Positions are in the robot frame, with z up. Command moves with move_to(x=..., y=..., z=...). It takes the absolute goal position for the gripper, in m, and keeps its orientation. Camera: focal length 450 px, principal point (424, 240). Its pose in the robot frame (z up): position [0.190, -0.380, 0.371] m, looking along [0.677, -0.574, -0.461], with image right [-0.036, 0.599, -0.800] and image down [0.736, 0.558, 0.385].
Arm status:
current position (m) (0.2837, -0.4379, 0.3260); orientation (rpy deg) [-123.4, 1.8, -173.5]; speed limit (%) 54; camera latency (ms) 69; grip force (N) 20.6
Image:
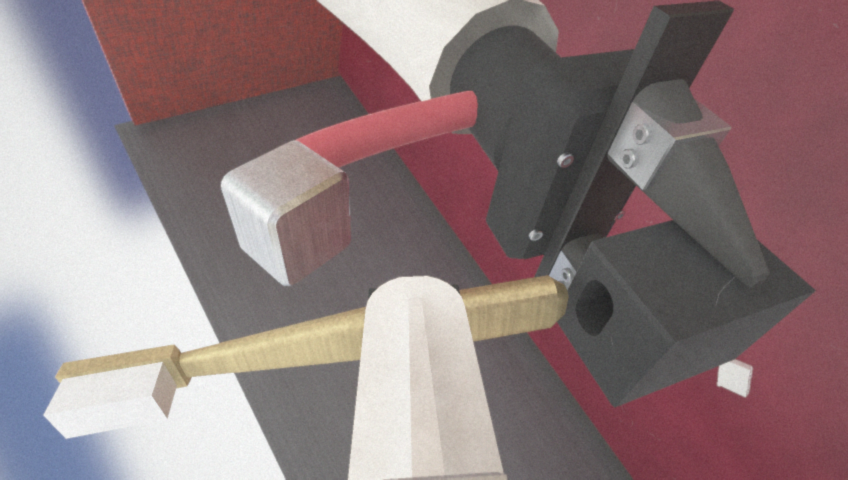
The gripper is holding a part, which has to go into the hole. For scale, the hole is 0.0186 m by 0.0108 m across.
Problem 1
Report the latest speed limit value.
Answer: 54%
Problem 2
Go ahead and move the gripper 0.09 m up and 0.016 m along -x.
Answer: move_to(x=0.2677, y=-0.4379, z=0.4160)
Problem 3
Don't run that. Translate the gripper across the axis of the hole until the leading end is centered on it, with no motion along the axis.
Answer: move_to(x=0.2844, y=-0.4331, z=0.3274)
